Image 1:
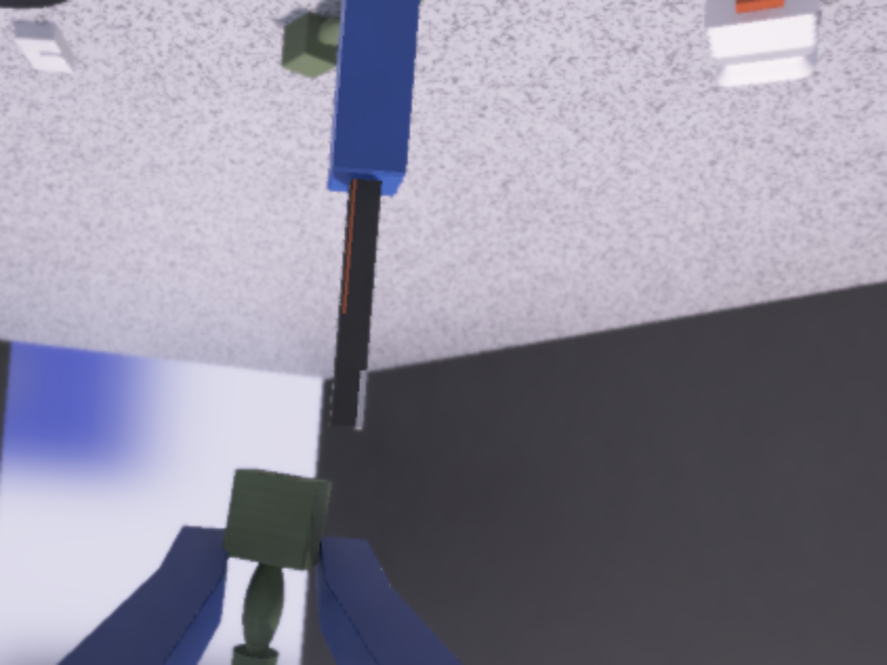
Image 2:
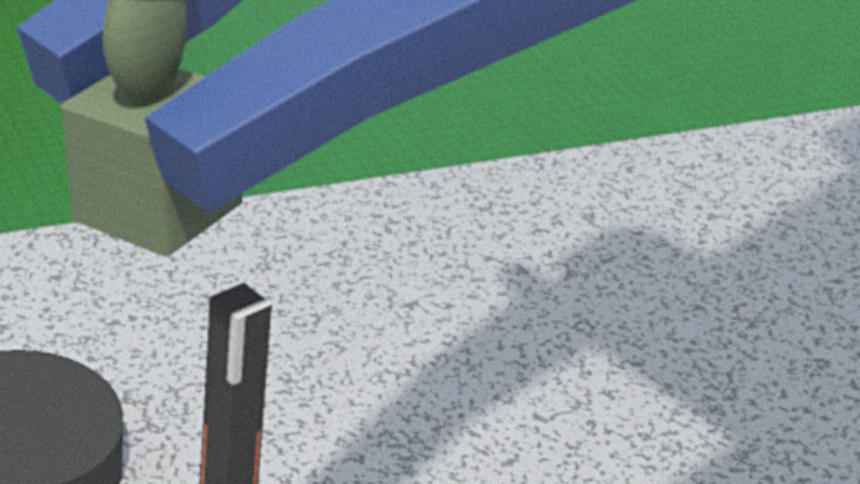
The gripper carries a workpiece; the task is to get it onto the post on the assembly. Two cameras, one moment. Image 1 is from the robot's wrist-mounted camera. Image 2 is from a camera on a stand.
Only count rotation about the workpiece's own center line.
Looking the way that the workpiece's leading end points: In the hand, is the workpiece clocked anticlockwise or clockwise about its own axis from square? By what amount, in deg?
14 degrees anticlockwise
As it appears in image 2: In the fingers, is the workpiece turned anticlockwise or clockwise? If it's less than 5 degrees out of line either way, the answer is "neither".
Anticlockwise
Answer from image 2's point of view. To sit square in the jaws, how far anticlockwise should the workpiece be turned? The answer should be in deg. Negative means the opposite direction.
-14
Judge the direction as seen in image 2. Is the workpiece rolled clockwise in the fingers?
No
